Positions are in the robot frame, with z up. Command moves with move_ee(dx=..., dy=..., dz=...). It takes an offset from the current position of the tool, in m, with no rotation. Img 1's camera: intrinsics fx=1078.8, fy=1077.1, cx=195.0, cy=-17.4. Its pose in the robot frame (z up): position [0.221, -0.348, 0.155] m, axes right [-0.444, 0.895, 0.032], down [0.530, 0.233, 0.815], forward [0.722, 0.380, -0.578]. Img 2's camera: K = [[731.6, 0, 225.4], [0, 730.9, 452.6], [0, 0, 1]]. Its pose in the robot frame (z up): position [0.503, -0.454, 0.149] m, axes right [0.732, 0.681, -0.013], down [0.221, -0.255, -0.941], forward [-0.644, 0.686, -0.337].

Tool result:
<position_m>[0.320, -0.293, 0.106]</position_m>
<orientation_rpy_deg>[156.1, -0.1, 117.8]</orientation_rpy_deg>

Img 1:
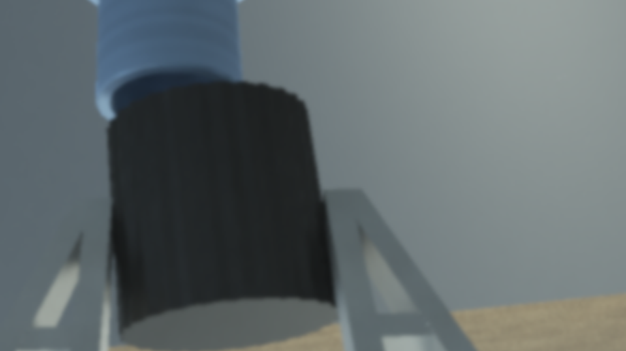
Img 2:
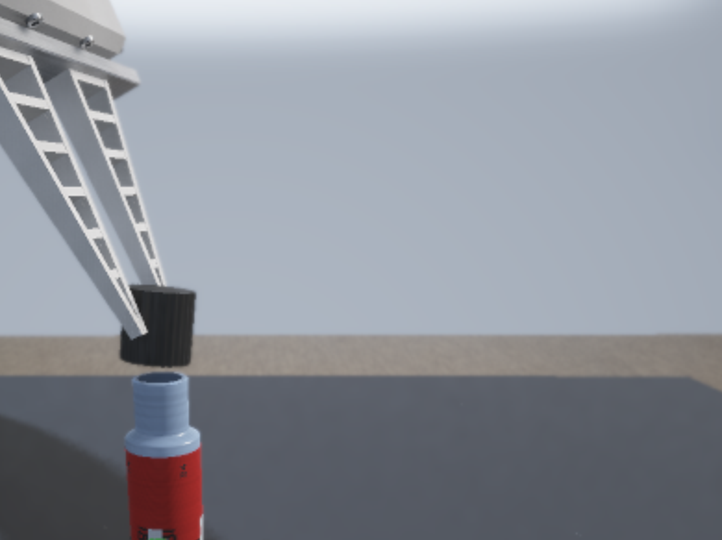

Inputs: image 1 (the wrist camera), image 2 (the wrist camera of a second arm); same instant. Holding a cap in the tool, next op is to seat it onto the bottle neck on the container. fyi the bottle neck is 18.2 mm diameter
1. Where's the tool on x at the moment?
0.320
